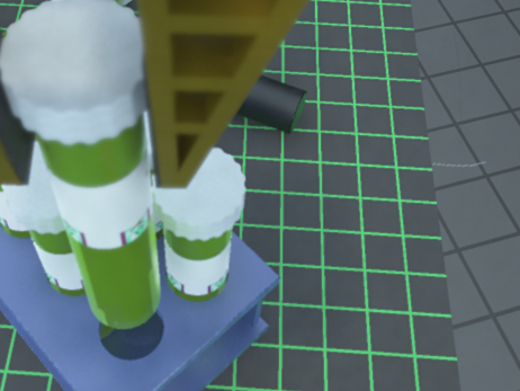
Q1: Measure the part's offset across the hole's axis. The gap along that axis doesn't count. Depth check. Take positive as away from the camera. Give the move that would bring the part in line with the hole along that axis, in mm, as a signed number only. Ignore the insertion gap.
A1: +1.1
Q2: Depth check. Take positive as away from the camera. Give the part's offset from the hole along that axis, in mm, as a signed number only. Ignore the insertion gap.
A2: -1.1
